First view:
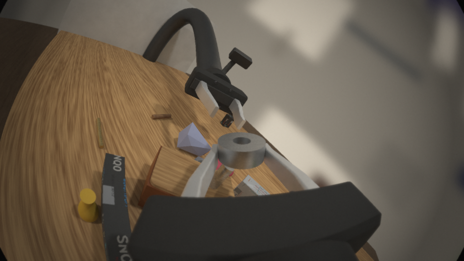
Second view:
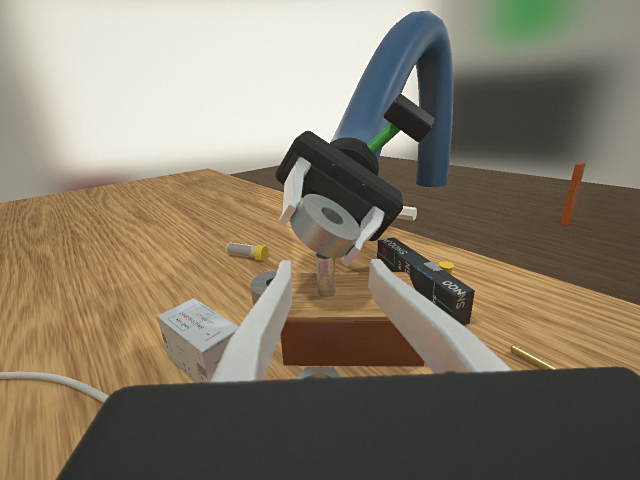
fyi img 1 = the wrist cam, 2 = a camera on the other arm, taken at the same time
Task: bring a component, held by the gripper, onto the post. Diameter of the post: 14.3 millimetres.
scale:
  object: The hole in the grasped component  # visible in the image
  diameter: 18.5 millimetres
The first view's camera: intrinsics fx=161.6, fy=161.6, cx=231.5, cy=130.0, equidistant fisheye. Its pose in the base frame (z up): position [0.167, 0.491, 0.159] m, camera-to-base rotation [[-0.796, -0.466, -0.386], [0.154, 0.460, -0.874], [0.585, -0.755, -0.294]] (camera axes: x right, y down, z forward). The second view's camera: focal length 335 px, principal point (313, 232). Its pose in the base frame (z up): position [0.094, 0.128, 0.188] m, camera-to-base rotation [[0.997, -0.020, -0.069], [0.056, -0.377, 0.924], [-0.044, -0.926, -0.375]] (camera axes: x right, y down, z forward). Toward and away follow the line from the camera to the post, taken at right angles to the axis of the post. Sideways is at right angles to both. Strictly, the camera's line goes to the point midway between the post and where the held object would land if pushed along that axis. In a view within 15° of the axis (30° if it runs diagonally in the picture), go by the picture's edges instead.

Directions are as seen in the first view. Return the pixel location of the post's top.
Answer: (228, 166)
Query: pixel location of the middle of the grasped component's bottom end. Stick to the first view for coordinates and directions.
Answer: (241, 156)
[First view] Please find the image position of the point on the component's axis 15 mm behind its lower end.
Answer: (241, 144)
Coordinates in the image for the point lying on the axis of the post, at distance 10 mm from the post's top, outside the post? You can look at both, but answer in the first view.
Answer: (234, 159)
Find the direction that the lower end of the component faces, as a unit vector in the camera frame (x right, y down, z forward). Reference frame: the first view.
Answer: [-0.02, 0.94, 0.34]
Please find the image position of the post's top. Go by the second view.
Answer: (325, 254)
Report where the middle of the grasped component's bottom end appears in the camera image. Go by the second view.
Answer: (318, 234)
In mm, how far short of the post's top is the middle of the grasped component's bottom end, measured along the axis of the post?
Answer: 16.7 mm
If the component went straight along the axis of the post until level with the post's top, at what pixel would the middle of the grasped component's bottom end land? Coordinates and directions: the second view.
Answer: (319, 254)
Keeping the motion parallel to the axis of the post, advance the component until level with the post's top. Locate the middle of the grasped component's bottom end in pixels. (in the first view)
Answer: (231, 167)
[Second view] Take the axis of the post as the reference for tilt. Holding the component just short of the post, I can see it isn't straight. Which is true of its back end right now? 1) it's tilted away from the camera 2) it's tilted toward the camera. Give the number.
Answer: 2
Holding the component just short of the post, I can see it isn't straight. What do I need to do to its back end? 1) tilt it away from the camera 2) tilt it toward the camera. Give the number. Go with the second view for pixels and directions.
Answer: 1
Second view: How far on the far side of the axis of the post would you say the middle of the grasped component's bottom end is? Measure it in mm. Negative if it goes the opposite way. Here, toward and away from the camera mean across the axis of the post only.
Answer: -0.2
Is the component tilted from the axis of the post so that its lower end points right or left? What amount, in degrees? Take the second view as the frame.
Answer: Left, 33°
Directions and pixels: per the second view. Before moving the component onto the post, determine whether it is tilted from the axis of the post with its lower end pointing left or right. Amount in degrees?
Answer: Left, 33°
